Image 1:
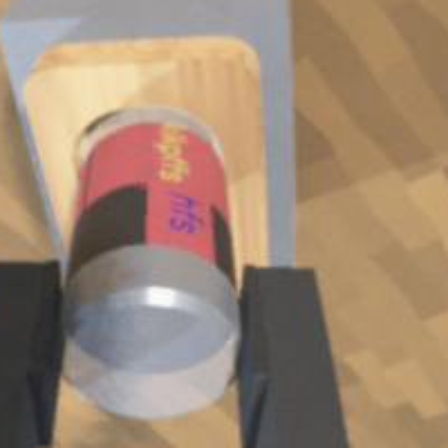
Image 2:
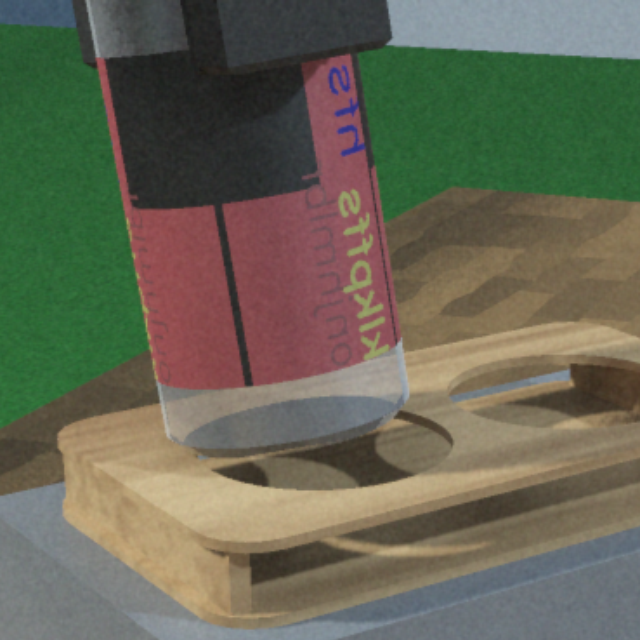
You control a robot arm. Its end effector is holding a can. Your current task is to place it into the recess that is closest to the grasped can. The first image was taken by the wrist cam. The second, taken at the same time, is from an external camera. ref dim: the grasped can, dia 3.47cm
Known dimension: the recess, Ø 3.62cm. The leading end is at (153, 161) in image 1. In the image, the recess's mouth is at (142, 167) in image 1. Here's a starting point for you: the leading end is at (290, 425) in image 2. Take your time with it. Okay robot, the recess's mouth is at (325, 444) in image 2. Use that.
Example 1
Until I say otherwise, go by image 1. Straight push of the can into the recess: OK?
Not yet. Swing the can's back end 6° to the left and 6° away from the viewer, pivoting on its leading end. Move the can 2.4 mm to the left and 4.4 mm away from the viewer. Then guide it straight in.
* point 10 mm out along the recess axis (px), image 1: (136, 191)
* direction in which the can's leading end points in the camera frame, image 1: [0.06, -0.65, 0.76]
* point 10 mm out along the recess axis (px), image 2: (323, 377)
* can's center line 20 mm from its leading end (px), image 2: (267, 287)
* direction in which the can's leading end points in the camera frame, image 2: [0.14, 0.96, 0.25]
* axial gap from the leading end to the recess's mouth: 2.5 mm
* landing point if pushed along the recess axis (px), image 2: (291, 442)
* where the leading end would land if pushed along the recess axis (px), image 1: (154, 155)

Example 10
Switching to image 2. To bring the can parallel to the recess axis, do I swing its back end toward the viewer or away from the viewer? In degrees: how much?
toward, 5°
